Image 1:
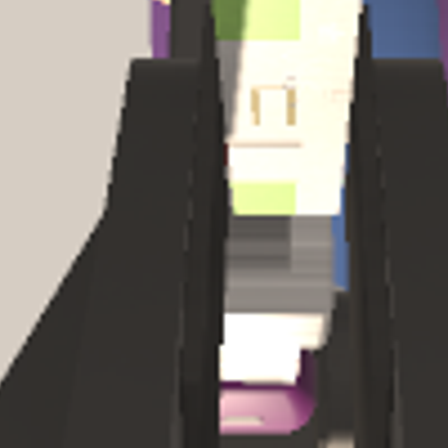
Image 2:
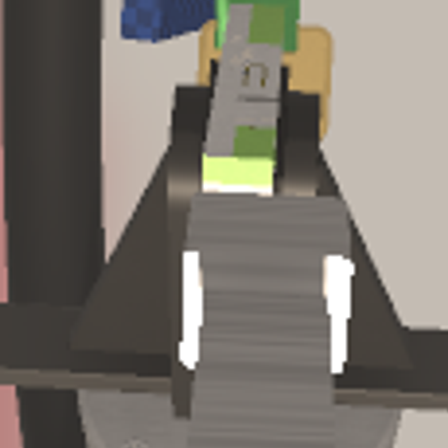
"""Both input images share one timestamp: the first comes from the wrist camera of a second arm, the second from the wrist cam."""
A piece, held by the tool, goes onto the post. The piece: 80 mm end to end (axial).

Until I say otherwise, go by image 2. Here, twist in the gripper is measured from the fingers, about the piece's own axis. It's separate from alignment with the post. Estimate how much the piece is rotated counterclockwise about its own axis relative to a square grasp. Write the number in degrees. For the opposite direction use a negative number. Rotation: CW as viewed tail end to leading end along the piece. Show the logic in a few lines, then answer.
Across its leading end, its midline runs from [190, 245] to [343, 253]
Square in the fingers, that would run from [190, 245] to [343, 253]
So it's rolled about 0°
=> 0

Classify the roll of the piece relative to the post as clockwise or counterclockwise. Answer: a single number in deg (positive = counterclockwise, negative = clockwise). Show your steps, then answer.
Across its leading end, its midline runs from [190, 245] to [343, 253]
Matched to the post, that would run from [190, 245] to [343, 253]
So it's rolled about 0°
=> 0

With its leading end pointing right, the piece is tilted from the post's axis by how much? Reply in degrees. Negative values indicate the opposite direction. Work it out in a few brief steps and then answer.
Leading end at [267, 249]
30 mm back along its center line: [262, 411]
If it were straight, that would be at [255, 405]
The difference has a component of 7.2 px right
At about 11.02 px/mm, that's 7.2 / 11.02 = 0.7 mm
Its tail end leans asin(0.7 / 30) = 1° that way, so its leading end points left
=> -1

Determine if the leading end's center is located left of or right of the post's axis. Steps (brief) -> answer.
Leading end at [267, 249], post at [237, 178]
Gap along the axis ≈ 17.1 mm
Pushed straight on, it lands at [272, 181]
Its miss has a component of 35.0 px right
Scale that way ≈ 8.44 px/mm
Offset = 35.0 / 8.44 = 4.1 mm
=> Right
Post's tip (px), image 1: [286, 182]
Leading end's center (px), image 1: [240, 238]
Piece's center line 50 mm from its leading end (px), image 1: [242, 357]
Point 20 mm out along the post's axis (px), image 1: [286, 245]
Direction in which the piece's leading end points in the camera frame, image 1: [0.02, -0.47, -0.88]
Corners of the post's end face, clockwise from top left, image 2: [203, 156], [273, 160], [271, 201], [201, 197]
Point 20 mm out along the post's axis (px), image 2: [227, 259]
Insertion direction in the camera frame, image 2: [0.03, -0.52, 0.86]
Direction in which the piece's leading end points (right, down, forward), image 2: [0.01, -0.54, 0.84]
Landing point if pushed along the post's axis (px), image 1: [235, 183]

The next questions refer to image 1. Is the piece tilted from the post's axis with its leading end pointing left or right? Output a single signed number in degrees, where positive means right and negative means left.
1
